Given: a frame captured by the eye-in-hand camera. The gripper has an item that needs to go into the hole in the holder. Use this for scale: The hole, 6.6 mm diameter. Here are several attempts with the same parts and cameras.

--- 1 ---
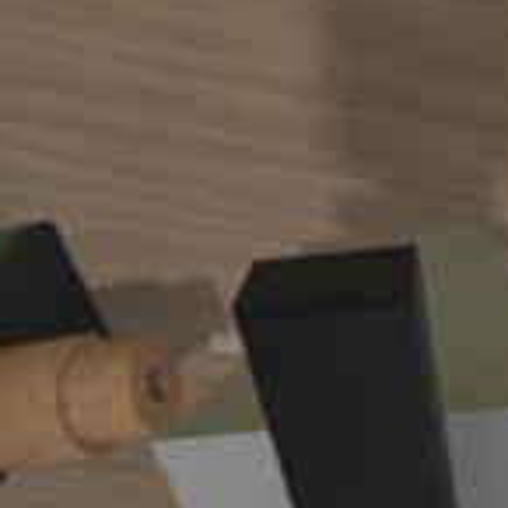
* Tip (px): (214, 342)
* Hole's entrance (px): (157, 383)
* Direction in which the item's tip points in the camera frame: [-0.99, 0.10, 0.06]

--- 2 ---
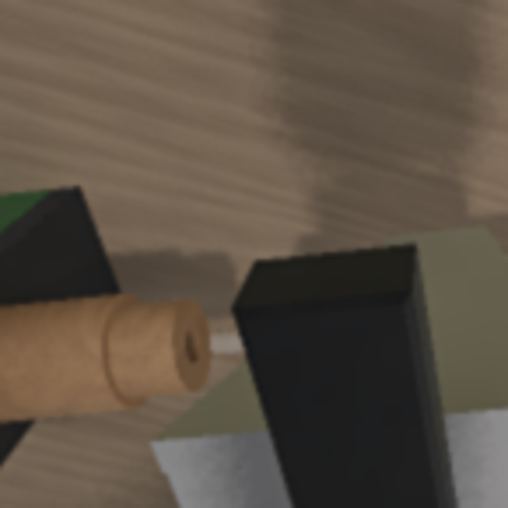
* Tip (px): (214, 342)
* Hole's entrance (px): (193, 345)
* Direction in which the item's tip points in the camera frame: [-0.99, 0.10, 0.06]

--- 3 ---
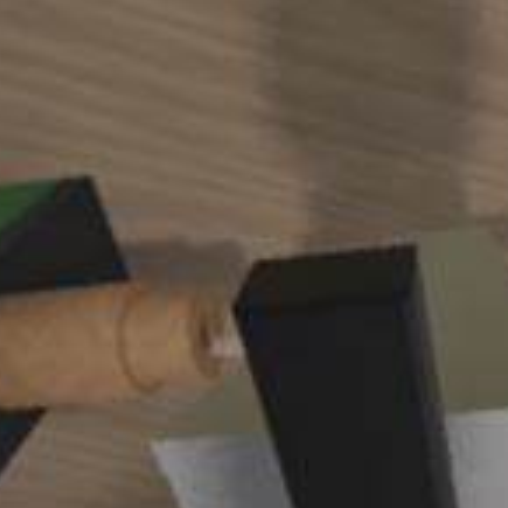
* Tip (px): (214, 345)
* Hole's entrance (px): (207, 332)
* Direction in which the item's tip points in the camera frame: [-0.99, 0.11, 0.04]

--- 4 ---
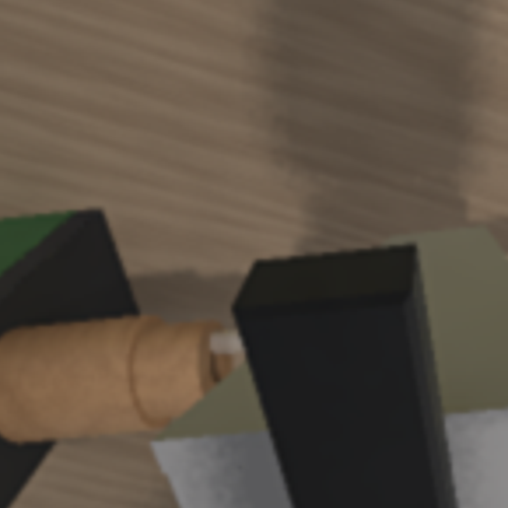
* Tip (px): (214, 342)
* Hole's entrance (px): (216, 365)
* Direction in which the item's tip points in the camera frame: [-0.99, 0.10, 0.06]
